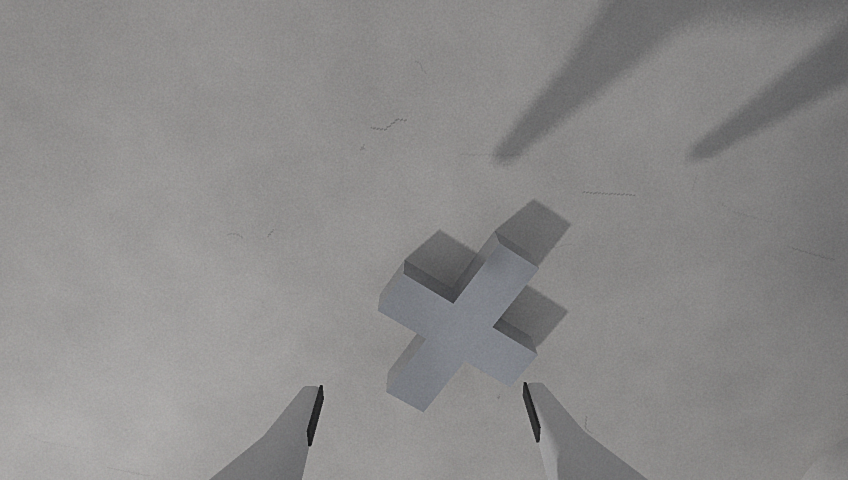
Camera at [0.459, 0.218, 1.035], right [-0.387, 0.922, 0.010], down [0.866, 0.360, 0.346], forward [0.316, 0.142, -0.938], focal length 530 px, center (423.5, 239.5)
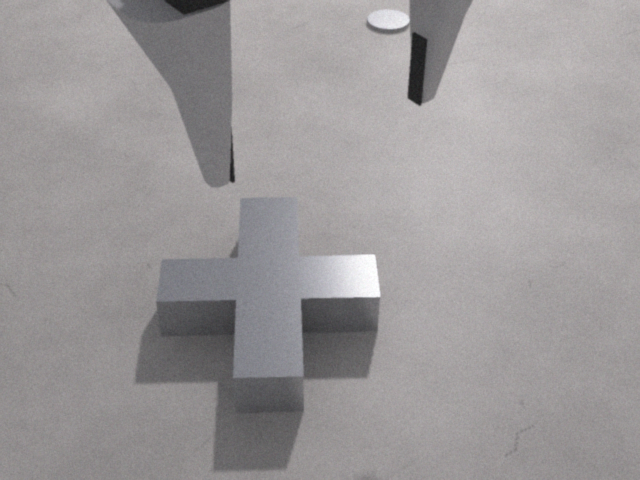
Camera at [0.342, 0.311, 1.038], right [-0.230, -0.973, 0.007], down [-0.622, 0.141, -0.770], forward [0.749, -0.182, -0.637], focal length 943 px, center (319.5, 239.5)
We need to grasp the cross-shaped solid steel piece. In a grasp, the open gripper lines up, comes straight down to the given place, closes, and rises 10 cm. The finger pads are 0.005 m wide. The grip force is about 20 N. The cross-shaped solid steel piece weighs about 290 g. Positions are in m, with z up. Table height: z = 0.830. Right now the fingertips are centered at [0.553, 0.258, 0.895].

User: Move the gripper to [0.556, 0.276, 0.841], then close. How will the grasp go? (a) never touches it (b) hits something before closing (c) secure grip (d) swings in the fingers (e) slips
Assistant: c
